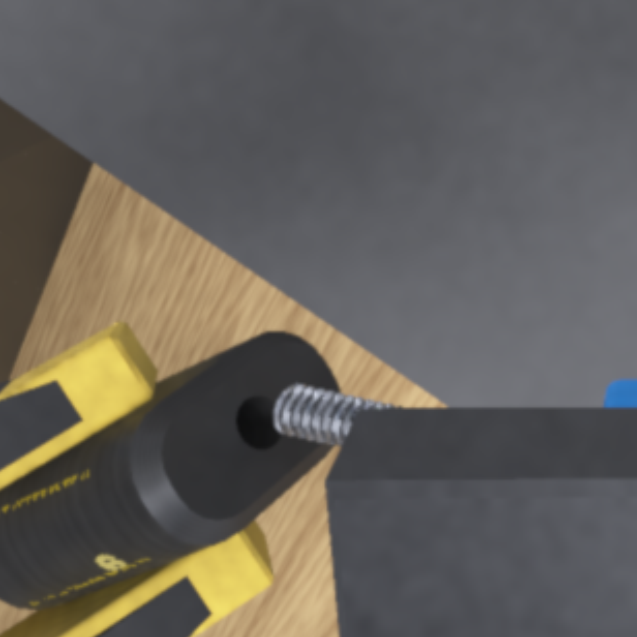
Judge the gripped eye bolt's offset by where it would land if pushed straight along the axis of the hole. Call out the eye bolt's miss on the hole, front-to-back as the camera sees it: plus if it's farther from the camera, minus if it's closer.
+1 mm
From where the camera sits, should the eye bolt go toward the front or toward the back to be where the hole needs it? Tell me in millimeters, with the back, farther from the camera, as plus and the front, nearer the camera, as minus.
-1 mm
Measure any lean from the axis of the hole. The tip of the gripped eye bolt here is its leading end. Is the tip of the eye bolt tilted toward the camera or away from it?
toward
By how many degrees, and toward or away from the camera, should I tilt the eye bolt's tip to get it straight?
9 degrees, away from the camera.
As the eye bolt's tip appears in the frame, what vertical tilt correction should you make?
Tip tilted down
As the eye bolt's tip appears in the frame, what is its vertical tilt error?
Tip tilted up
